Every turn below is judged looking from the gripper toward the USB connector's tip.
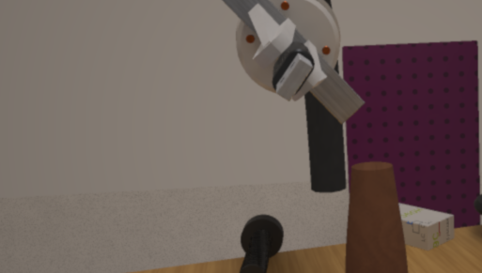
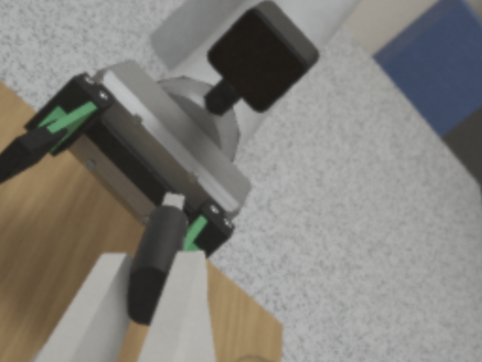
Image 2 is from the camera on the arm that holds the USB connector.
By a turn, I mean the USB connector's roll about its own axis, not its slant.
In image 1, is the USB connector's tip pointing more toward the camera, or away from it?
toward

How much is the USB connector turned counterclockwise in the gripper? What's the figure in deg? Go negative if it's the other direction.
-12

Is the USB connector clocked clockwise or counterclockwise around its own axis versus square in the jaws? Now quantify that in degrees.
clockwise, 12°
